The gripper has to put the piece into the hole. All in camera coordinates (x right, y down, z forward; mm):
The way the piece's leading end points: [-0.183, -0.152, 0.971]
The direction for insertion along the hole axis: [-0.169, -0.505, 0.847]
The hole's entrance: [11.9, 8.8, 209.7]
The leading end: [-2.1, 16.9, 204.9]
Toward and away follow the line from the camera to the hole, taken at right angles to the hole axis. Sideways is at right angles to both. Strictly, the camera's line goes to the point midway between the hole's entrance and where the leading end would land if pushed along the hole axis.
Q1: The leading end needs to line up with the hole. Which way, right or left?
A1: right
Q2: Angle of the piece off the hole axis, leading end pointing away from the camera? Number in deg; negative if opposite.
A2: +20.4
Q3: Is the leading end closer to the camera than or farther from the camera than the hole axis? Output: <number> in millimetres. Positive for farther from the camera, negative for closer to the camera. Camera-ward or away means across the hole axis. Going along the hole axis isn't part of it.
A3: +0.1
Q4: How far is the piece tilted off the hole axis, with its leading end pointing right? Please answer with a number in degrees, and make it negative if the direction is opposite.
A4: -7.3
